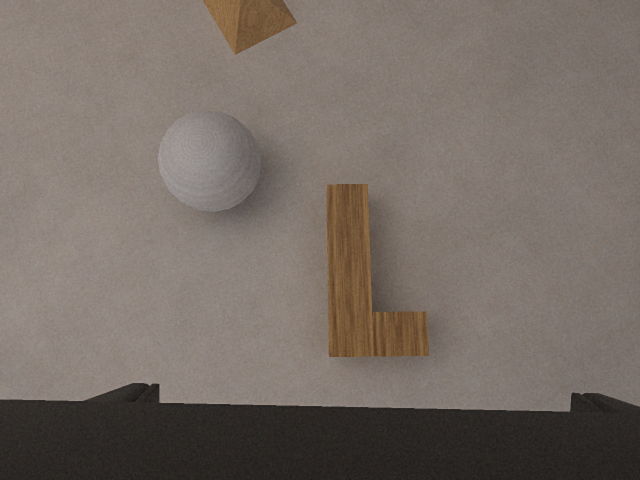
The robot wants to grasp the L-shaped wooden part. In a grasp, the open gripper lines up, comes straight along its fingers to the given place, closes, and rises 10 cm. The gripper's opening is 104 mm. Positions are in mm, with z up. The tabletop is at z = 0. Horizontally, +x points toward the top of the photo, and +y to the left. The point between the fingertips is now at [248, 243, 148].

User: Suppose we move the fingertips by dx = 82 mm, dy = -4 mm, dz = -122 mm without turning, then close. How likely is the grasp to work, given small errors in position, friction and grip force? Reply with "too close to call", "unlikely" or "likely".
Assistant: too close to call
